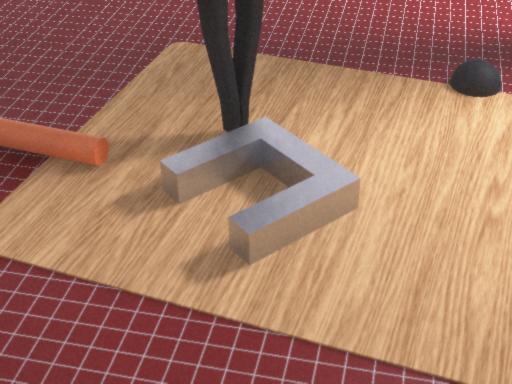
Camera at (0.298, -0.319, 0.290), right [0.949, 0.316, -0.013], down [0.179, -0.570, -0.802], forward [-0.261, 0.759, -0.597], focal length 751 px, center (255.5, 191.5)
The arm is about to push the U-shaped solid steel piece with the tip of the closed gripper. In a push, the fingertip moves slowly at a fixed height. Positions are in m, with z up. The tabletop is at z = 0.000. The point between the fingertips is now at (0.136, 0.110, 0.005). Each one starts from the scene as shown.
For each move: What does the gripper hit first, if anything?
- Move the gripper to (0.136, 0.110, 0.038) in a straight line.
Nothing
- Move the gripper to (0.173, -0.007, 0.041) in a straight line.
The U-shaped solid steel piece
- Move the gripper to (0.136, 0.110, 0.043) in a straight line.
Nothing
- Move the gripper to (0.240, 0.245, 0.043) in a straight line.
Nothing
